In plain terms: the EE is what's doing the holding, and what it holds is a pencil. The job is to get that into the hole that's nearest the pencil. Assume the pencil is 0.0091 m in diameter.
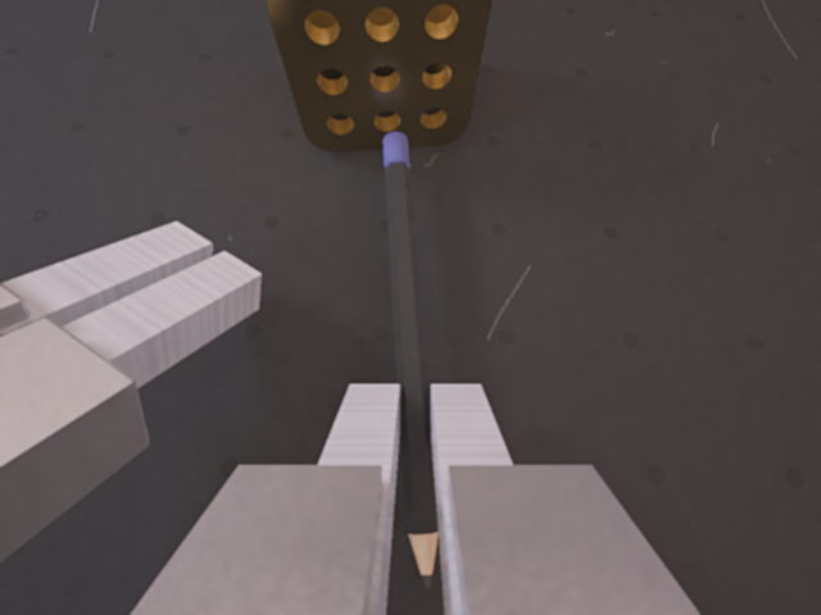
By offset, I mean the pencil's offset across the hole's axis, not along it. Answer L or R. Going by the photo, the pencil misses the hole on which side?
R
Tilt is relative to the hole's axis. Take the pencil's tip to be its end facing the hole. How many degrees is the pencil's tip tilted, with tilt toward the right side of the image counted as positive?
2°
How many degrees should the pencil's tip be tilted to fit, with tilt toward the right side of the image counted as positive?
-2°
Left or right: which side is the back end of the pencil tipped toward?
Left
